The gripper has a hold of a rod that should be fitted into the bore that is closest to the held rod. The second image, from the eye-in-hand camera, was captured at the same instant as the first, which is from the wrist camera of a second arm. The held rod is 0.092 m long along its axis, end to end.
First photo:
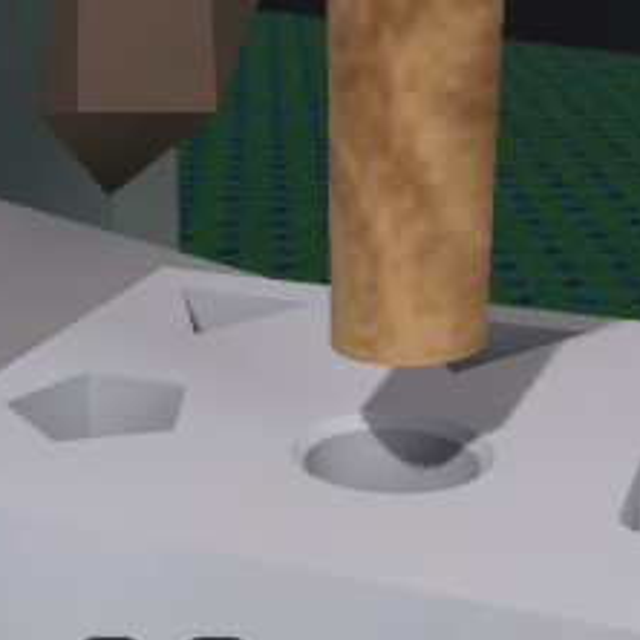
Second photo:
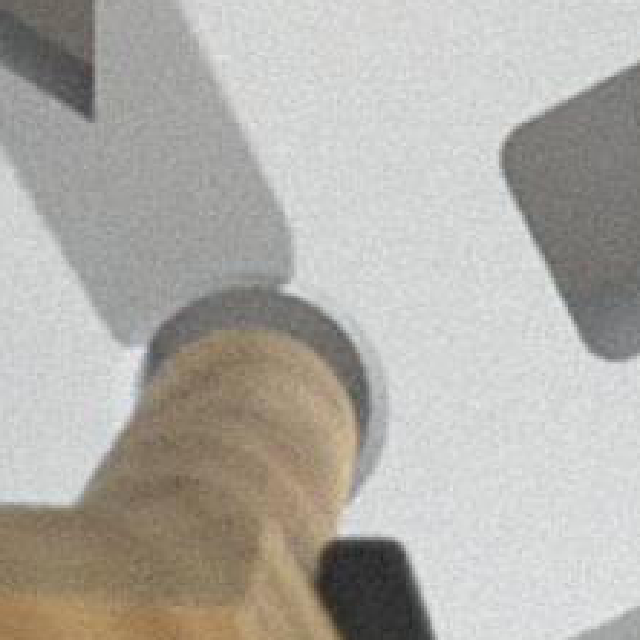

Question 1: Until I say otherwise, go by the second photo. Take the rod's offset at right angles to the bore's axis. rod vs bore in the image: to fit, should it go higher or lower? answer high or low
low
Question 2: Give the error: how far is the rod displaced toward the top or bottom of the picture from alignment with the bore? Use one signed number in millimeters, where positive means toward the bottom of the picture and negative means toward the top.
-1.4 mm
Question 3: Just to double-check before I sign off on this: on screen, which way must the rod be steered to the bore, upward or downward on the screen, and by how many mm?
Downward, 1.4 mm
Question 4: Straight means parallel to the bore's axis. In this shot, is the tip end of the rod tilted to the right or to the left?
It's tilted to the right.
